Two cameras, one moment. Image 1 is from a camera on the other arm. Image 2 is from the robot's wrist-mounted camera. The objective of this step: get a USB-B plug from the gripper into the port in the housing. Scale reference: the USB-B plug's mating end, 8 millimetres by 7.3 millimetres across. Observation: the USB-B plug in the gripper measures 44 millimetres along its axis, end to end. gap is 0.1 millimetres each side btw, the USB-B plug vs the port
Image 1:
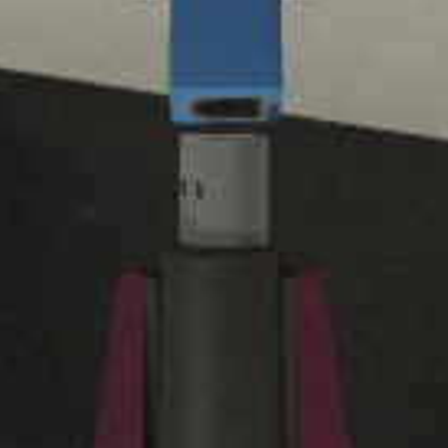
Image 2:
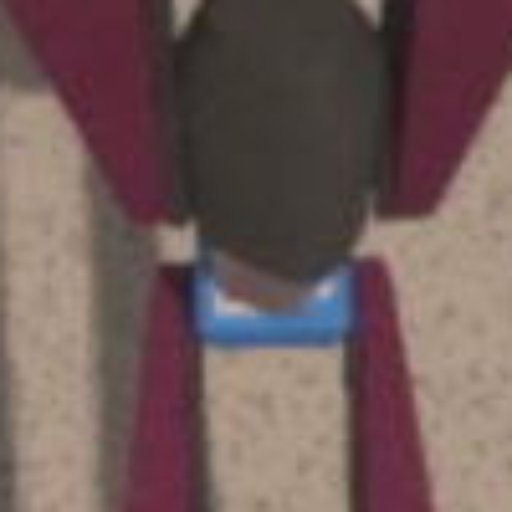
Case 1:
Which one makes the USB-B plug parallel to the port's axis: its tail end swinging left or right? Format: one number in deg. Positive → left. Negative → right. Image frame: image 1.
0
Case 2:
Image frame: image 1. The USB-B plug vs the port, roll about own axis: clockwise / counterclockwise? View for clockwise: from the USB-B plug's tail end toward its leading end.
Clockwise
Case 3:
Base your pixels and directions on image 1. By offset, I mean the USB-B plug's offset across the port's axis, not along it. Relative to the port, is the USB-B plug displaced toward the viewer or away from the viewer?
Toward the viewer
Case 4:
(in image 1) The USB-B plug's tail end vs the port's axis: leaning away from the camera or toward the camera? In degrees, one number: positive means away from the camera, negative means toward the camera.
+16
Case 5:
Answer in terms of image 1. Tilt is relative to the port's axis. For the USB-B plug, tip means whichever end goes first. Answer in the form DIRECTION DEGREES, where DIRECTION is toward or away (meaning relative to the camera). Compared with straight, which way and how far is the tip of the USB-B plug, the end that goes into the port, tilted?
toward 16
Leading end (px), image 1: [220, 135]
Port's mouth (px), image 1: [225, 108]
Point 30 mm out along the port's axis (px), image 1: [228, 385]
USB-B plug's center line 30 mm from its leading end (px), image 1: [221, 413]
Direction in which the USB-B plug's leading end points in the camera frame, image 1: [0.00, -1.00, 0.06]
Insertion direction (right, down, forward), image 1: [0.00, -0.94, 0.34]
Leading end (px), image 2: [279, 270]
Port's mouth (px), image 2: [271, 250]
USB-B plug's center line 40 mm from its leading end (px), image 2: [280, 39]
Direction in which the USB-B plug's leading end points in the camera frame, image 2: [0.01, 0.42, 0.91]
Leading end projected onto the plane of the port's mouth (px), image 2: [279, 274]
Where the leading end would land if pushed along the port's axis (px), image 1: [220, 103]
